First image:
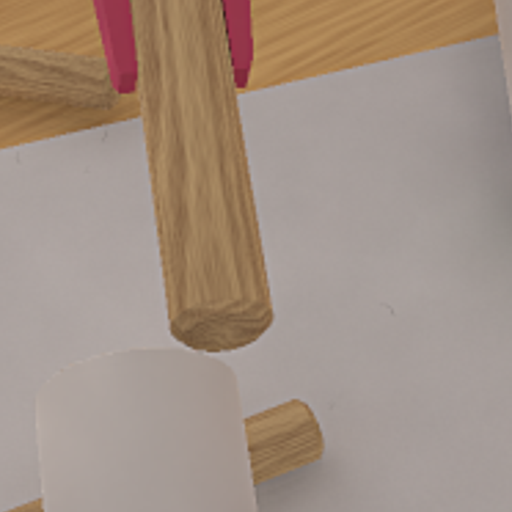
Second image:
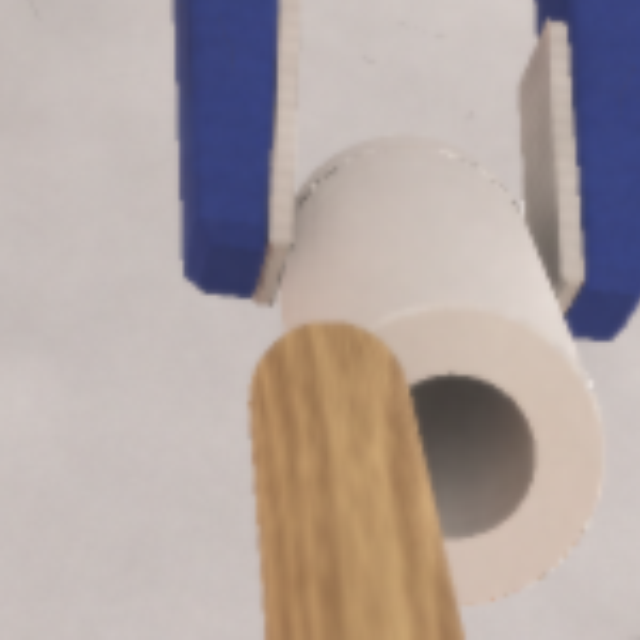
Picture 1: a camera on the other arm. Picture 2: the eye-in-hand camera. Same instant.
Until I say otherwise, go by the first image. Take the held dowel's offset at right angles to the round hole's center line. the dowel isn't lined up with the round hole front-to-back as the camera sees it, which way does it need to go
back, away from the camera

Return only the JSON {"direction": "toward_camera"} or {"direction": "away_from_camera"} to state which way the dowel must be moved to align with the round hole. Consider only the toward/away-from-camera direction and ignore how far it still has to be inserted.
{"direction": "away_from_camera"}

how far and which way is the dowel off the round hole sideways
11.3 mm right

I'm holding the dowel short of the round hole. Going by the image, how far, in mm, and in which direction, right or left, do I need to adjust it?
11.3 mm, left

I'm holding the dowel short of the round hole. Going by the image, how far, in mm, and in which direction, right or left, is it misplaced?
11.3 mm, right
